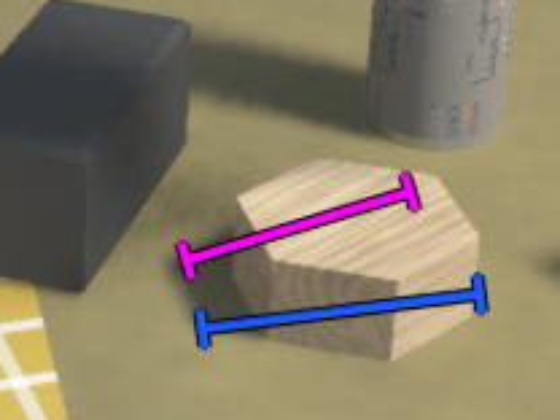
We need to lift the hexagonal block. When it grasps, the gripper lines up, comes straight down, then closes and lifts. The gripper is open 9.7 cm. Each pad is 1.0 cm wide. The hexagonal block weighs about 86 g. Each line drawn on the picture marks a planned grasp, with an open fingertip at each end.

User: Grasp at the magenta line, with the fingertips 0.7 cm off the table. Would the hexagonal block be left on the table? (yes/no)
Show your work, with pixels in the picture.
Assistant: Open fingertips: (186, 260) and (410, 191)
Way in: clear.
The fingers overlap it by 2.5 cm from their tips.
They meet a corner or a slope.
That's too steep for friction to hold.
Answer: yes
